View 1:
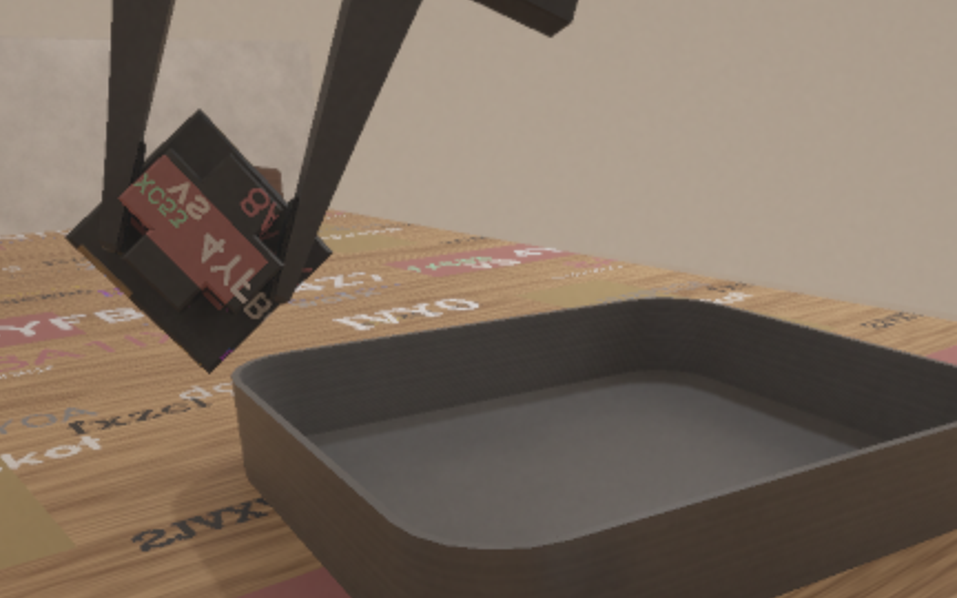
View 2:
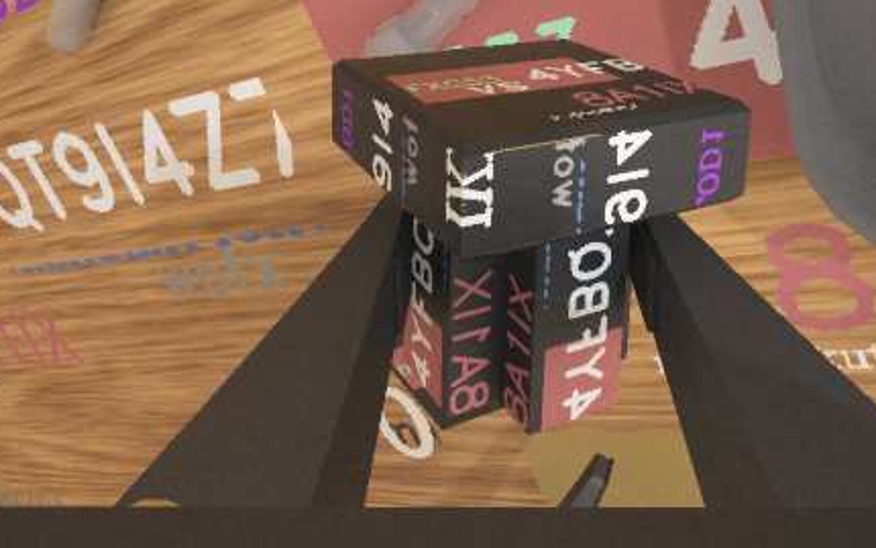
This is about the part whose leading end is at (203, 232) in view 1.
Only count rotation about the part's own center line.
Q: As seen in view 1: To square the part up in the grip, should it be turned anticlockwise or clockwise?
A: Anticlockwise
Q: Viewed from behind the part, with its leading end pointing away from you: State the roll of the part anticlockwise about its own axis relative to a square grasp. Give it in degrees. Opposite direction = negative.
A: 29.9
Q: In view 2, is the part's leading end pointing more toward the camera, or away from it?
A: Away
